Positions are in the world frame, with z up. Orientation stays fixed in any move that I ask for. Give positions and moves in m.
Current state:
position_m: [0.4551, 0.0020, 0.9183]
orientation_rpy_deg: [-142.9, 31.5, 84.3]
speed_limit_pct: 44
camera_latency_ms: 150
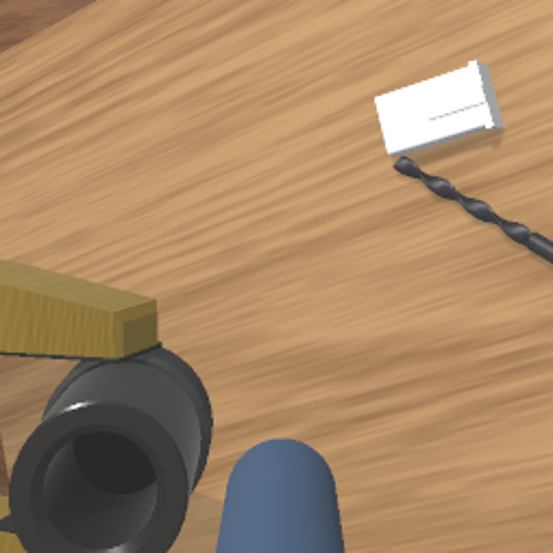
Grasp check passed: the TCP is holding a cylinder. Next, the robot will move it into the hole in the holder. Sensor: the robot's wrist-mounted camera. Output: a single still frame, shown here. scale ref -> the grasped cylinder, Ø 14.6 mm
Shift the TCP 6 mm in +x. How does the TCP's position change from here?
[0.0060, 0.0000, 0.0000]
